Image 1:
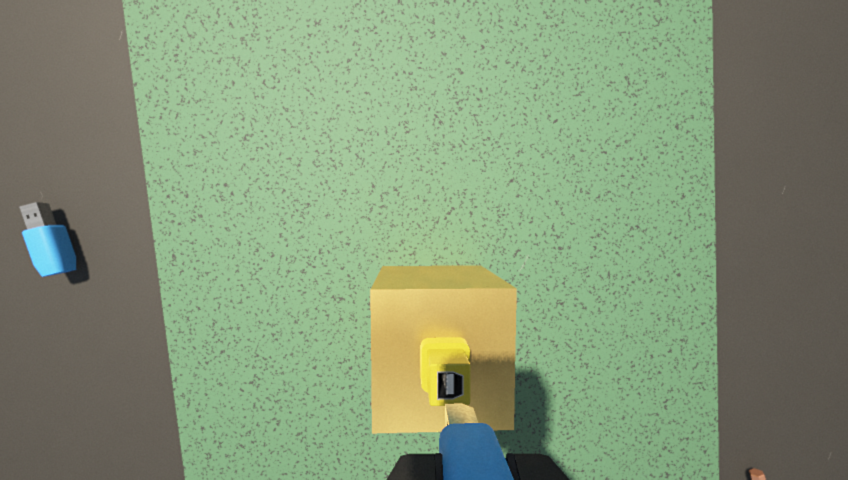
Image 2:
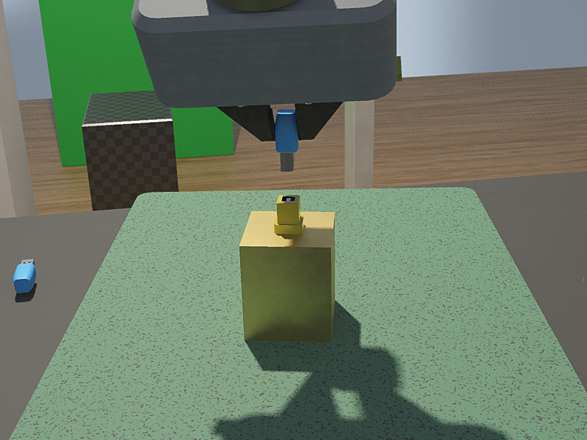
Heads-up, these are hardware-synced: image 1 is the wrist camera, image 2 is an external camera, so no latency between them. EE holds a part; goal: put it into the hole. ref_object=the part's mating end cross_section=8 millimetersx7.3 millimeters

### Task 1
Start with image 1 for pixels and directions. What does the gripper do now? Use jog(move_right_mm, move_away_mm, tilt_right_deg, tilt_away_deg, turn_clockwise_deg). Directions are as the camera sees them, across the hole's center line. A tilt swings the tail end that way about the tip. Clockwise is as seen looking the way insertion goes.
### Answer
jog(-0.1, 0.0, 0, 0, 0)
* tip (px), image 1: (458, 418)
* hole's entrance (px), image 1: (450, 385)
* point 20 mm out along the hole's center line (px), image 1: (459, 422)
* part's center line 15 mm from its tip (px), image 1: (469, 456)
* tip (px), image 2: (287, 169)
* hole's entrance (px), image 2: (288, 199)
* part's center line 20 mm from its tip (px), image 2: (286, 136)
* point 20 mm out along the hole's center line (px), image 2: (287, 166)
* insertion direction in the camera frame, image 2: [0.02, 0.92, 0.39]
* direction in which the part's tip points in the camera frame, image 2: [0.02, 0.92, 0.39]
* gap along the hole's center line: 18.1 mm
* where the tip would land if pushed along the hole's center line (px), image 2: (288, 198)
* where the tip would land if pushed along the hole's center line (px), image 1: (450, 385)
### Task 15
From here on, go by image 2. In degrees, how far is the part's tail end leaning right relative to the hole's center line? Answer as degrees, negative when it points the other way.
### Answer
0
